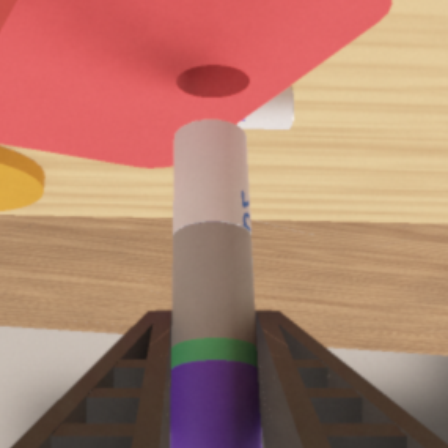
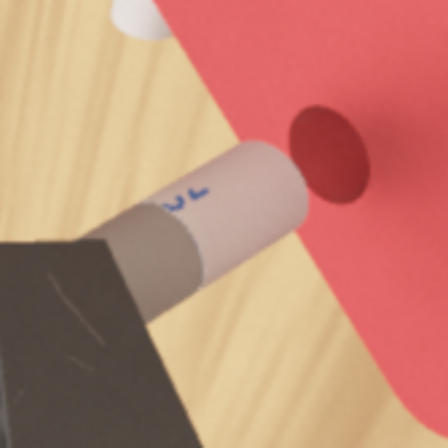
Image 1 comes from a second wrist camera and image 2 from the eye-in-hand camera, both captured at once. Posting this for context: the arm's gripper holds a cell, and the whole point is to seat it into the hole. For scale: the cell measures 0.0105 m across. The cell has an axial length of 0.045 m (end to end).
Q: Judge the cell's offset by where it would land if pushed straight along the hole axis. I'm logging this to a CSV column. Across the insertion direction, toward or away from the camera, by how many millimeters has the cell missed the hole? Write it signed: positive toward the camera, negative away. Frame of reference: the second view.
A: 1.0
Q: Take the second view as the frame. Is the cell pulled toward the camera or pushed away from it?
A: pulled
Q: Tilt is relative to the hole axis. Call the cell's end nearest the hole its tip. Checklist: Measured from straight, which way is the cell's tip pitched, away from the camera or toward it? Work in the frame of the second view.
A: The tip is pitched 4° away from the camera.
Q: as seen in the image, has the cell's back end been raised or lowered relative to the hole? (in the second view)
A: it's been lowered.
